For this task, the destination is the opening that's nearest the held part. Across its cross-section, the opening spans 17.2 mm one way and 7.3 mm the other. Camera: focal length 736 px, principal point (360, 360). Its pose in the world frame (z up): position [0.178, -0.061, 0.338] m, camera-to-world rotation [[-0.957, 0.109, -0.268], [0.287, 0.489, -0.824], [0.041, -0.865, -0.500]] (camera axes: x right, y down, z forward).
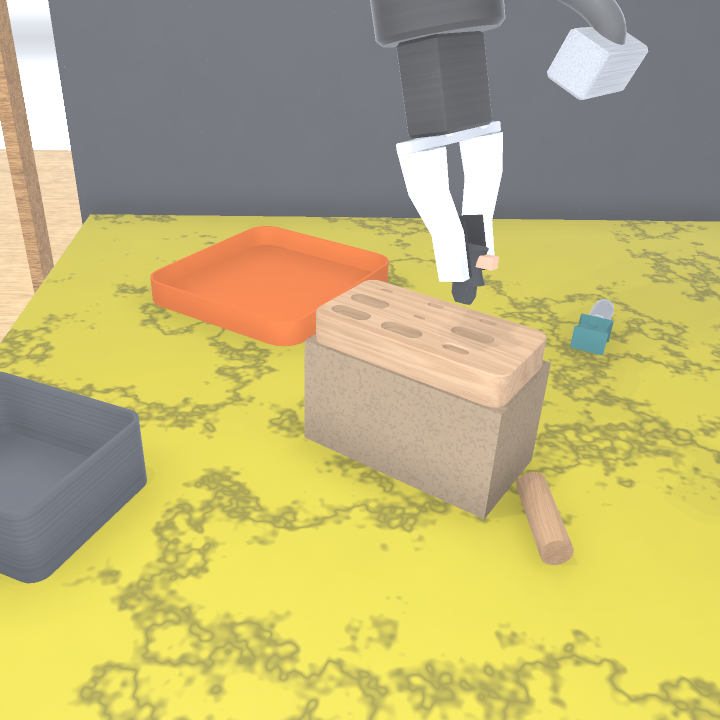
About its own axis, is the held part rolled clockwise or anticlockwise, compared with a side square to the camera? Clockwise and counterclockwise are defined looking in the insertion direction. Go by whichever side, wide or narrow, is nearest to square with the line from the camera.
clockwise
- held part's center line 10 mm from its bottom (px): (464, 286)
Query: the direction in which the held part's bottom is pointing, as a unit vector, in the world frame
[0.05, 0.14, -0.99]
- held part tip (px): (462, 302)
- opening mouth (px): (455, 348)
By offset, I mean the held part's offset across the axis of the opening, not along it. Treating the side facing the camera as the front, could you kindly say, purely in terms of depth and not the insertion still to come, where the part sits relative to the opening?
Behind it
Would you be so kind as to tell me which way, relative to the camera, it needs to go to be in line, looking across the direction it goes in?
Toward the camera
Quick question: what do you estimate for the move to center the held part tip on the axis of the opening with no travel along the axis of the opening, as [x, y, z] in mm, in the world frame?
[3.2, 4.6, 0.0]
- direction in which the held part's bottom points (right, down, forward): [-0.04, 0.93, 0.37]
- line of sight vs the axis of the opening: 62 deg
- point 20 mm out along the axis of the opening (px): (459, 319)
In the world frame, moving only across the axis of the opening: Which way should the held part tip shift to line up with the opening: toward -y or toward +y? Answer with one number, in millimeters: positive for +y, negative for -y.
4.6
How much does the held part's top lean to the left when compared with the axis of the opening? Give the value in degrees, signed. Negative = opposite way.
1
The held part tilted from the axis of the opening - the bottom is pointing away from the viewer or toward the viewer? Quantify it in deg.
toward, 8 deg
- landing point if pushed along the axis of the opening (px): (457, 344)
